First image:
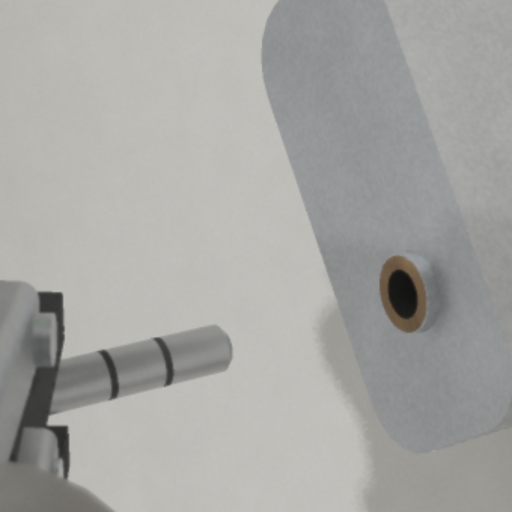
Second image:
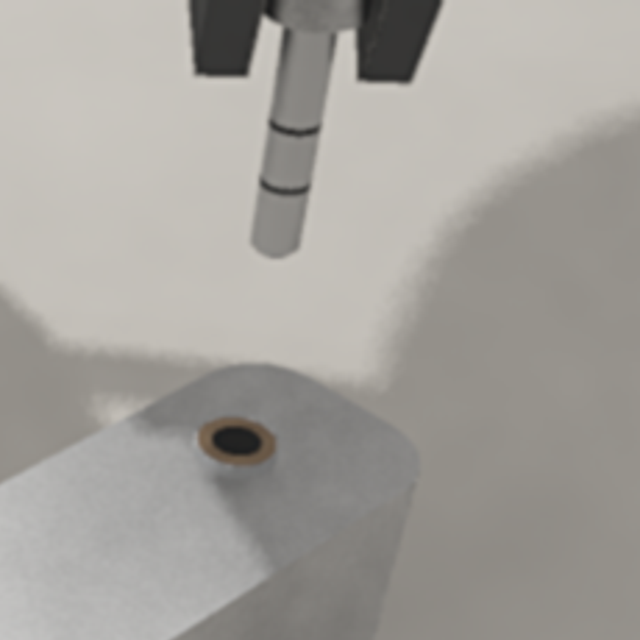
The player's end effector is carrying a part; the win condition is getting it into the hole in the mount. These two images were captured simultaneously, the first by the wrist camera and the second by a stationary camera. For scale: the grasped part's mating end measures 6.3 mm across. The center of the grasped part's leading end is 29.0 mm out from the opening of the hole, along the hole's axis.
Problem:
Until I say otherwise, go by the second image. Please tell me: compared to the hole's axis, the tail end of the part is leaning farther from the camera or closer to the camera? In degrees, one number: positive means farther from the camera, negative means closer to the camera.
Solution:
0

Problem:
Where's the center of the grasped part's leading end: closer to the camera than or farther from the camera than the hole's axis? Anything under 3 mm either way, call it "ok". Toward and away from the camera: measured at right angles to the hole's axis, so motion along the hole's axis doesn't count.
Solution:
ok

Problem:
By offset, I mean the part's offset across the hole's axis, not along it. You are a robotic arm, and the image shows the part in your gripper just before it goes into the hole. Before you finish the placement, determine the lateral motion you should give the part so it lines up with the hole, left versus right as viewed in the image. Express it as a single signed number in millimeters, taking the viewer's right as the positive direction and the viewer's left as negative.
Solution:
-0.7 mm

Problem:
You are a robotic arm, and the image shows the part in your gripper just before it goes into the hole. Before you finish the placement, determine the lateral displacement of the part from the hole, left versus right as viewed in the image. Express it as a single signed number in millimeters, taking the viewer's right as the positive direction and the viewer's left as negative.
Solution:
+0.7 mm
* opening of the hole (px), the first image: (402, 294)
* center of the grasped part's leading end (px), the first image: (224, 346)
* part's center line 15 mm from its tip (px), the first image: (119, 371)
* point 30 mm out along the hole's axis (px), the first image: (214, 338)
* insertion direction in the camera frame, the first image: [0.89, -0.22, 0.41]
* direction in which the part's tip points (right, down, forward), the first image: [0.89, -0.22, 0.41]
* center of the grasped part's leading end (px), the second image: (273, 249)
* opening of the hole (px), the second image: (236, 441)
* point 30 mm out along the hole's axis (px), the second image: (268, 246)
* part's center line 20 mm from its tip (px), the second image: (299, 95)
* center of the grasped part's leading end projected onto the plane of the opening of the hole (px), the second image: (242, 436)
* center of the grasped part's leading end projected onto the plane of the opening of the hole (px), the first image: (406, 302)
